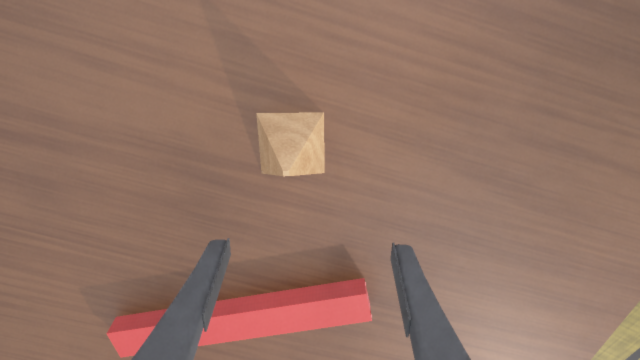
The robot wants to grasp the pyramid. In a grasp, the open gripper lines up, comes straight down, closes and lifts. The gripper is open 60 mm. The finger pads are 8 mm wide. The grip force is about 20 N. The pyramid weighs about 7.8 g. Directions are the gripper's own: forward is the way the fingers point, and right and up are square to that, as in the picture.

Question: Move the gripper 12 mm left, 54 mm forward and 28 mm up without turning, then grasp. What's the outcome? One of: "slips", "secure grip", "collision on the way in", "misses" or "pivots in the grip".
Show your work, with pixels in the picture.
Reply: Open fingertips: (223, 124) and (356, 127)
Their height above the table: 18 mm
Way in: clear.
Between the pads: nothing. They close 4 mm to the side of it.
Answer: misses

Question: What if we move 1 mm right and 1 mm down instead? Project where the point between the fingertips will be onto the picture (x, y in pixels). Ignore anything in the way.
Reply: (312, 251)

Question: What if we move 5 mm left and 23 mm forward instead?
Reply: (300, 215)

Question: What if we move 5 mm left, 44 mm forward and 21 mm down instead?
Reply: (303, 229)

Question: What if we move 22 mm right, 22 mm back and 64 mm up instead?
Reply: (394, 101)

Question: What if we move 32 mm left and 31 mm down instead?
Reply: (232, 309)

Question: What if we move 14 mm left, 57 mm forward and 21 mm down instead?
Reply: (285, 214)

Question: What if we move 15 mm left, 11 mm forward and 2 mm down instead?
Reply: (273, 234)

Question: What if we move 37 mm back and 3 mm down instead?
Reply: (306, 329)
